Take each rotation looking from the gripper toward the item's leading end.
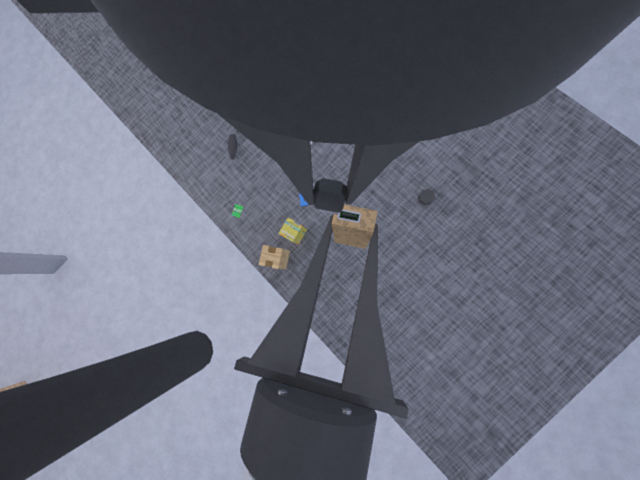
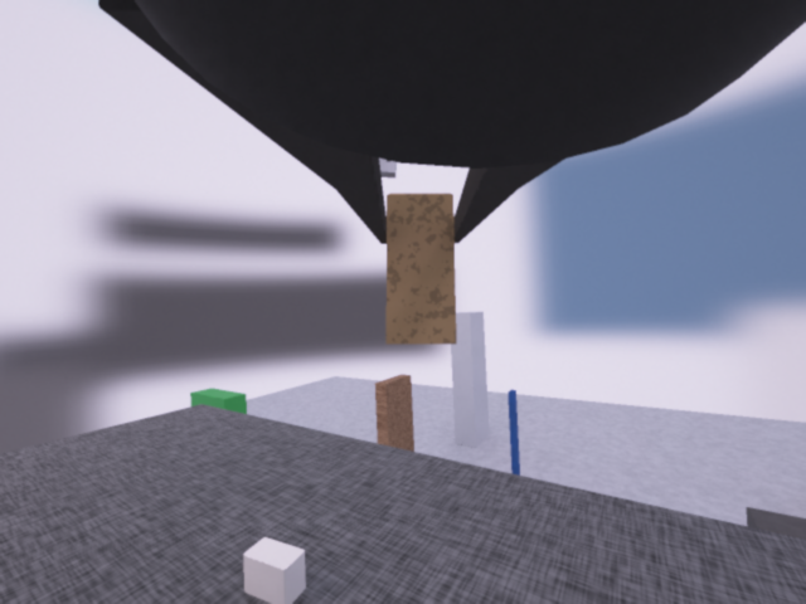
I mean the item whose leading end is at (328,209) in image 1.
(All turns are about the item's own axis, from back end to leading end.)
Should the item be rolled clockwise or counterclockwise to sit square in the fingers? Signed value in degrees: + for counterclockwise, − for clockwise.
12
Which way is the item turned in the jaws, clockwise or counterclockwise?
clockwise
